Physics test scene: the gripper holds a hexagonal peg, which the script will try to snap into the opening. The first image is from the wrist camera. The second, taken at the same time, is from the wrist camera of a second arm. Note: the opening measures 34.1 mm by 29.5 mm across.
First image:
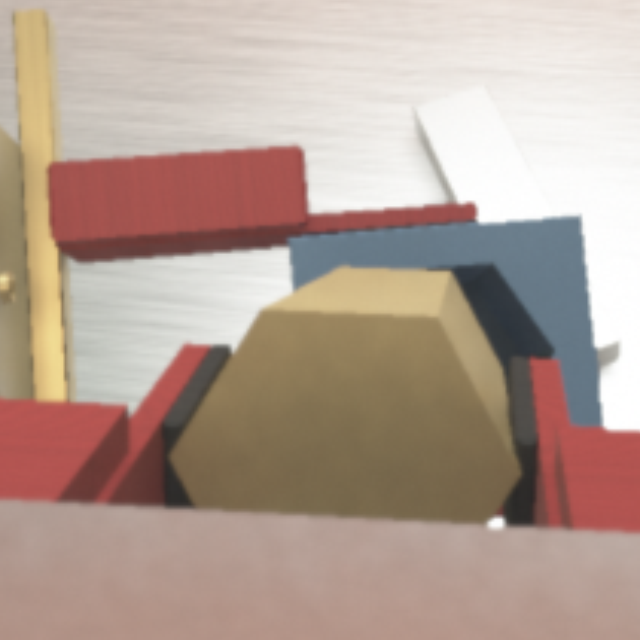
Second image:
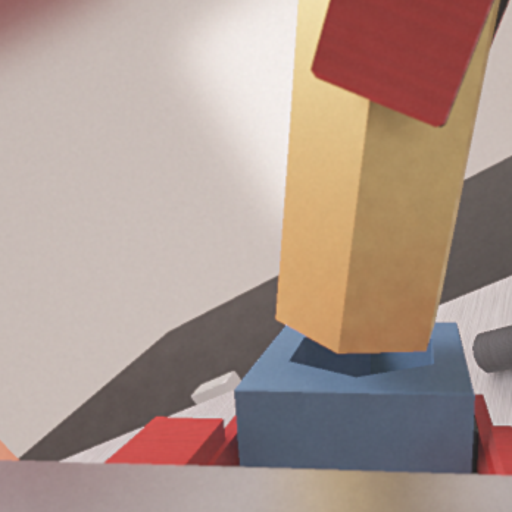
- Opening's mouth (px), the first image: (449, 359)
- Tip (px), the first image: (392, 363)
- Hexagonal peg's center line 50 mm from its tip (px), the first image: (361, 427)
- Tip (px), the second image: (359, 319)
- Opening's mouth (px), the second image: (364, 349)
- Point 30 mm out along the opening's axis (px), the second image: (362, 207)
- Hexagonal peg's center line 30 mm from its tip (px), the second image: (381, 161)
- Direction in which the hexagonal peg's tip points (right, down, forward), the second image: [-0.14, 0.89, 0.43]
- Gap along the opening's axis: 9.4 mm
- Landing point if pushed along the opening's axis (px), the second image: (360, 364)
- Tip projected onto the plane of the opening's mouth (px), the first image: (389, 365)
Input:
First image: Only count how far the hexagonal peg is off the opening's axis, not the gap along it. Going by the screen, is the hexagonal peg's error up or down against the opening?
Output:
The error is down on the screen.
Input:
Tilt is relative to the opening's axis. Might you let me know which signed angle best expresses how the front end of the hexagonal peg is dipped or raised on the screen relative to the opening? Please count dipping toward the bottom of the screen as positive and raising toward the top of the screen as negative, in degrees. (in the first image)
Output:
-9°
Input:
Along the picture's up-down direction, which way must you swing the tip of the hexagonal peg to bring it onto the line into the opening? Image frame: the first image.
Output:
Downward
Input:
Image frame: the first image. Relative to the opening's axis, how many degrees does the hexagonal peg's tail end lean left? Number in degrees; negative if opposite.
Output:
6
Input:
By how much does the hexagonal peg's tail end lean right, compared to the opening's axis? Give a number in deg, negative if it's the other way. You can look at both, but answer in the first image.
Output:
-6
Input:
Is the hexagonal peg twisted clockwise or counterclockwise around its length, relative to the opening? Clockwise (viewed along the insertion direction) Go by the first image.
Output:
Clockwise
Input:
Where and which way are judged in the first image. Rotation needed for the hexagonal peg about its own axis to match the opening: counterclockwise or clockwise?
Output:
Counterclockwise
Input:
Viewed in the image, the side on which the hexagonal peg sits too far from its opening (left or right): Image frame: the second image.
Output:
Left
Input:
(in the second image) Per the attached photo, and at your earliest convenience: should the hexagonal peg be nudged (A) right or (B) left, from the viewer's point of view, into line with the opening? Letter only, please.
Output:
A
